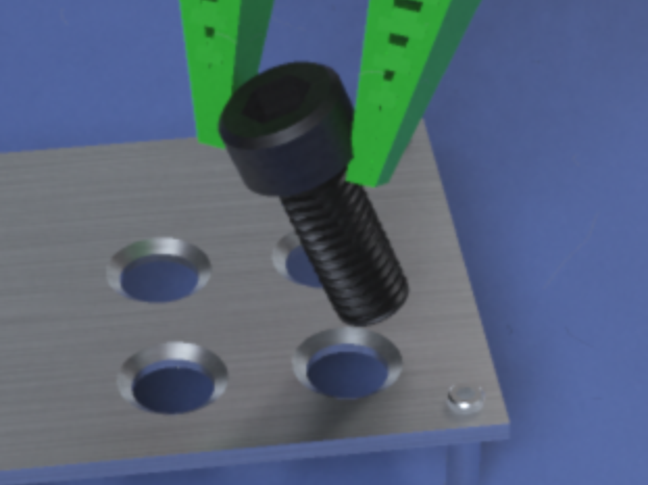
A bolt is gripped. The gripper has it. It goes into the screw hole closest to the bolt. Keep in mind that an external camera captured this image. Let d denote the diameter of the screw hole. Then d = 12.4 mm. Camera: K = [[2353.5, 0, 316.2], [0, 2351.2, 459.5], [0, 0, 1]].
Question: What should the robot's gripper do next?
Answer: Tilt the bolt's tail end 21 degrees right, pivoting on its tip. Move the bolt 3.9 mm left and 7.2 mm toward the camera. Then guide it straight in.
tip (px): (373, 301)
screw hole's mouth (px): (347, 362)
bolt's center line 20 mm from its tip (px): (325, 201)
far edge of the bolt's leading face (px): (373, 276)
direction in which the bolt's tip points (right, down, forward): [0.36, 0.68, 0.64]
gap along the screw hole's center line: 5.9 mm
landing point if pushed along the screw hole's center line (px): (373, 331)
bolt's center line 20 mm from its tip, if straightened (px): (374, 192)
